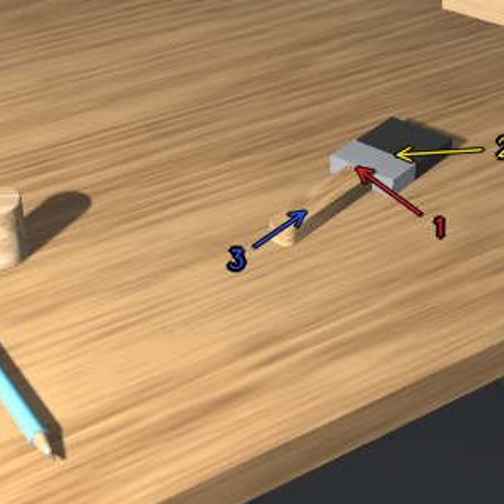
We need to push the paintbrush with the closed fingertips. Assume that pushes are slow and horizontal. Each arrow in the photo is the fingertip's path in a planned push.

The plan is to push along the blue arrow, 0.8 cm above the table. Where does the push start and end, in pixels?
From (254, 246) to (304, 212)

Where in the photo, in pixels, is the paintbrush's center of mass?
(367, 171)

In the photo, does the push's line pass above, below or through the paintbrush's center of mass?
Through it

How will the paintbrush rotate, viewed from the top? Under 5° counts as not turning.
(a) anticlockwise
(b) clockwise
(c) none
c
